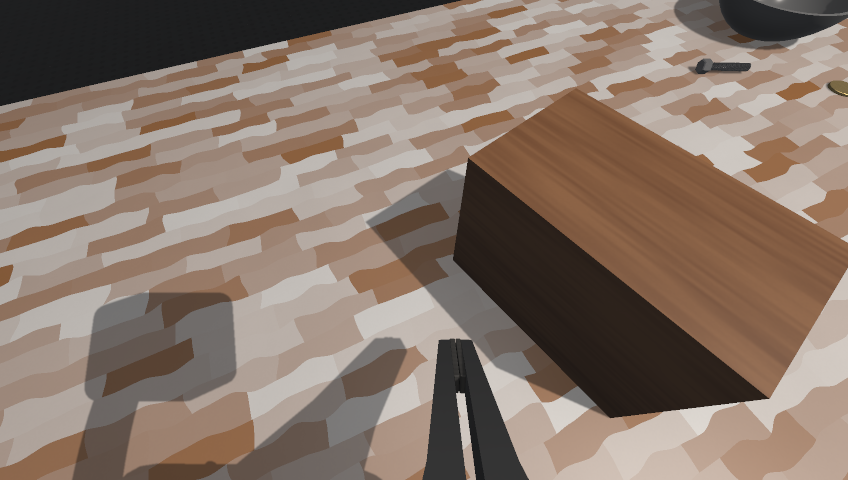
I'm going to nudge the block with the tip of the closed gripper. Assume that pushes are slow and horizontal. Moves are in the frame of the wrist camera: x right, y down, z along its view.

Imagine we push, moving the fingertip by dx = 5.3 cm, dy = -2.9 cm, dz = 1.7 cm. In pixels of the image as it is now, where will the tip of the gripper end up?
(583, 259)

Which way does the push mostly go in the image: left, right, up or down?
right

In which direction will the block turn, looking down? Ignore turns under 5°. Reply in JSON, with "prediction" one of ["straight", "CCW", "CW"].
{"prediction": "straight"}

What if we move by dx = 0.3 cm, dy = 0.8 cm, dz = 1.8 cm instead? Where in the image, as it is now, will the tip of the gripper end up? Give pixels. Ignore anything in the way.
(457, 352)

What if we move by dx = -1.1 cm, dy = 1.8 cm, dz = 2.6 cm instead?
(423, 368)
